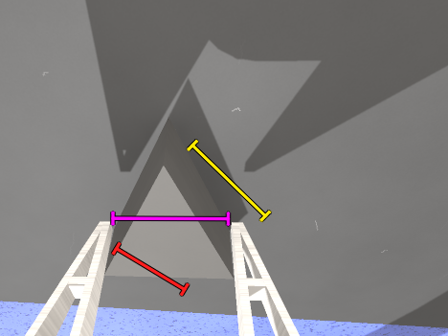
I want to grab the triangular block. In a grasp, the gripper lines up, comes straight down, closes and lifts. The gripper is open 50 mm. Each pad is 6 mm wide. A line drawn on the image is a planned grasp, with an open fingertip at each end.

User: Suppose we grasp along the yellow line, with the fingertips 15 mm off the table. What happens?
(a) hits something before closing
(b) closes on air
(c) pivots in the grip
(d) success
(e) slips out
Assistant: b
